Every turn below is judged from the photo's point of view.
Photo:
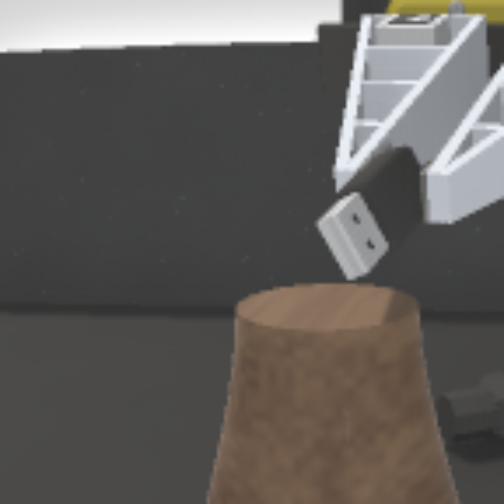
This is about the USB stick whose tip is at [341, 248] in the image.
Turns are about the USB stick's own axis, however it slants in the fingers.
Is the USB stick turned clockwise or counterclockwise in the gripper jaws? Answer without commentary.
Counterclockwise
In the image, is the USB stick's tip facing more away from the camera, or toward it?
Toward
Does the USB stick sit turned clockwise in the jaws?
No
